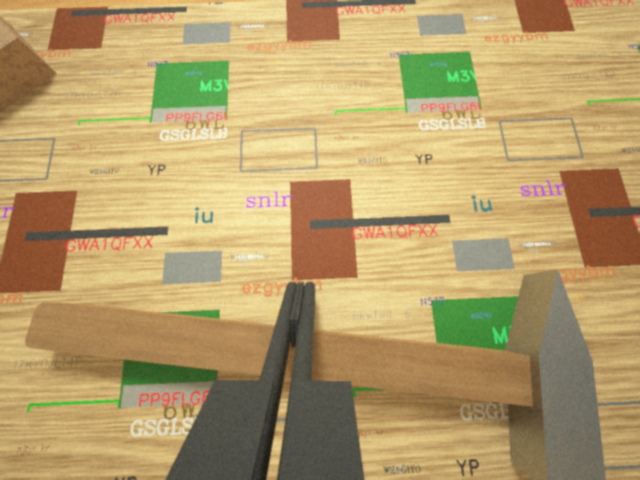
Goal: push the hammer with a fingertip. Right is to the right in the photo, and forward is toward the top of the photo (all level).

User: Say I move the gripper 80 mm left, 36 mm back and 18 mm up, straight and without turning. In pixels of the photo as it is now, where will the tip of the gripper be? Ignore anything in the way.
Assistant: (107, 377)

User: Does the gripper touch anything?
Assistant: Yes

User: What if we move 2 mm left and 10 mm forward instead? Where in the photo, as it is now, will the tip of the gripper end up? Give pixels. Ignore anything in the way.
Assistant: (298, 273)

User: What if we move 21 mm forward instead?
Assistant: (301, 252)

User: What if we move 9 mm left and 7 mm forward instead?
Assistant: (284, 278)
